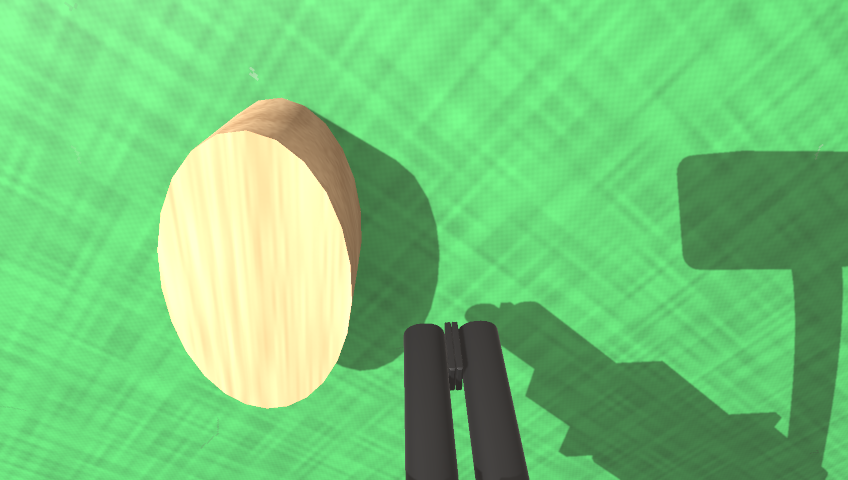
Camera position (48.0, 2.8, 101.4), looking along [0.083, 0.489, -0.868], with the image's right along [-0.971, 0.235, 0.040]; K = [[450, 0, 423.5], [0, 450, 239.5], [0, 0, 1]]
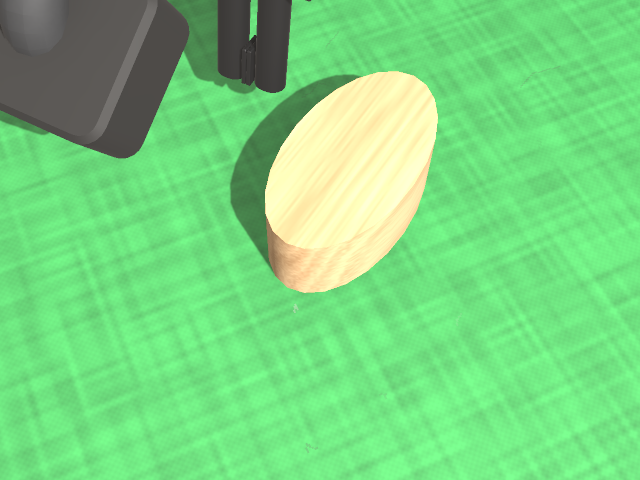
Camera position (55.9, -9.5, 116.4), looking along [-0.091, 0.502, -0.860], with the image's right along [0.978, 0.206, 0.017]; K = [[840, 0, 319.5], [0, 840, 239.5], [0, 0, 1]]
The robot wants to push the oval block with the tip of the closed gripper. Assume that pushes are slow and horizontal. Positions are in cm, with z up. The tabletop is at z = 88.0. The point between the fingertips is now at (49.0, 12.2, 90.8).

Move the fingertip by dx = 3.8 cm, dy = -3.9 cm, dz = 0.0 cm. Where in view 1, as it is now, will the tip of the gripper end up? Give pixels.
(282, 254)

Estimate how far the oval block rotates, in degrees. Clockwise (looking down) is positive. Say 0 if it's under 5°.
-18
